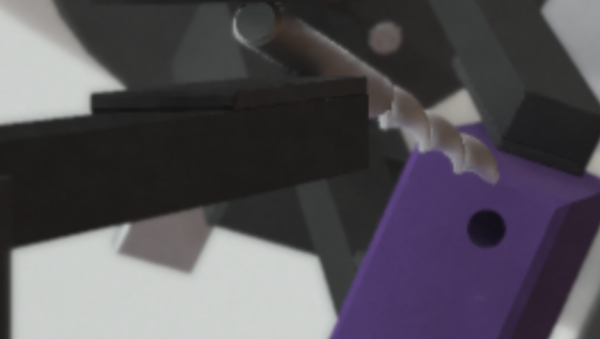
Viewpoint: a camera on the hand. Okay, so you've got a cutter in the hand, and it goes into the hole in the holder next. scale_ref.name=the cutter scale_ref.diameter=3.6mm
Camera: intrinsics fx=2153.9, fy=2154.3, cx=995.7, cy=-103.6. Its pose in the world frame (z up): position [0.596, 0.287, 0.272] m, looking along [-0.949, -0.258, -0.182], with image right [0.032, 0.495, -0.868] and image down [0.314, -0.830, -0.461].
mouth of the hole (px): x=486, y=228
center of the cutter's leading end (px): x=485, y=168
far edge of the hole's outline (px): x=467, y=234
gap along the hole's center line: 7 mm
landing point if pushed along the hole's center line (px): x=509, y=162
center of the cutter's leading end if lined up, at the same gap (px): x=462, y=237
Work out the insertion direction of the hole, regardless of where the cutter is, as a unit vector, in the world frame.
[-0.93, -0.25, -0.27]
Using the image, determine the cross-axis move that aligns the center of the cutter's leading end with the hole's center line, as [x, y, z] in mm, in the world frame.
[2.0, -6.2, -1.0]
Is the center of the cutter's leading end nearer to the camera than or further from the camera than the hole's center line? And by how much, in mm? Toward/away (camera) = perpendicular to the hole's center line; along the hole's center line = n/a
4 mm nearer
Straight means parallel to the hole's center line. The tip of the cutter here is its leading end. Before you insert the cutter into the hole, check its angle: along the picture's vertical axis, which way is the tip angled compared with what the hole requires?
Down
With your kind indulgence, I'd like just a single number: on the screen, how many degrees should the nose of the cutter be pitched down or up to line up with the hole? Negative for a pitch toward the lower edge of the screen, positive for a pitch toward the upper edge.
+16°
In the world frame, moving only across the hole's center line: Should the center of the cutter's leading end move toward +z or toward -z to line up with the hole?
-z
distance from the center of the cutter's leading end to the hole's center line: 7 mm
